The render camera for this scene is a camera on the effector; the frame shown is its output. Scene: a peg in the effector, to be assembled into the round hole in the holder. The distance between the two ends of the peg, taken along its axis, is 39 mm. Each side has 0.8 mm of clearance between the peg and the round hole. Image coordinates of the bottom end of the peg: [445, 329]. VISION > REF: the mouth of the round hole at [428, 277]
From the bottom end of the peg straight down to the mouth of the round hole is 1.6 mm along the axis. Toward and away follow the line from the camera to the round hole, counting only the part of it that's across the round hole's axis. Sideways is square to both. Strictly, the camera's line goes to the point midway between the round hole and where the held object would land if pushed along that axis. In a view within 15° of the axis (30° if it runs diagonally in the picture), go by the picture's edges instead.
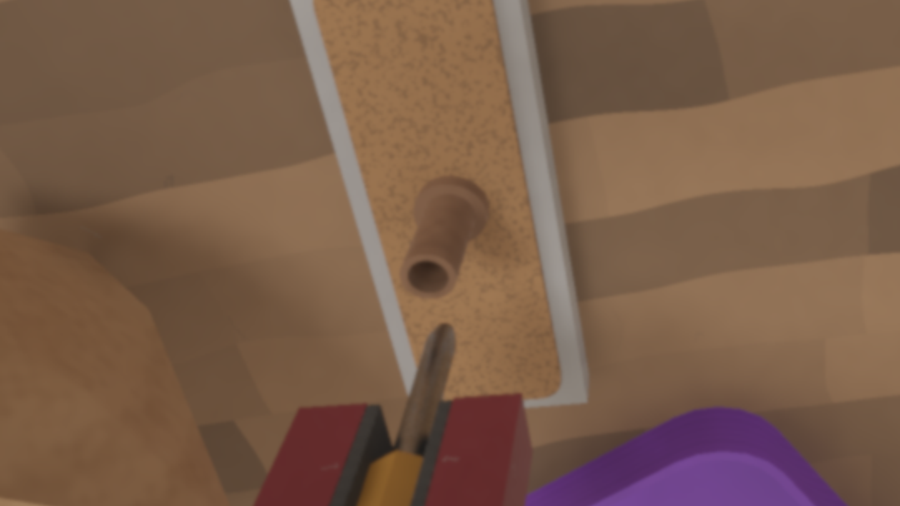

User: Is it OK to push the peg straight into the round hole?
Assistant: No. Shift the peg 0.52 cm left and 0.83 cm to the near side. Then push it straight in.
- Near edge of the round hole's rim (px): [432, 261]
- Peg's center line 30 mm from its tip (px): [399, 490]
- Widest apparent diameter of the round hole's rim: 42 px
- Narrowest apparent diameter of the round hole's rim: 32 px
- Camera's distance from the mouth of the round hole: 14.6 cm
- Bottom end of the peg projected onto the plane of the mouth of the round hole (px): [447, 322]
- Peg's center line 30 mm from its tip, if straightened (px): [397, 485]
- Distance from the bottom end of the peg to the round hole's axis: 0.98 cm
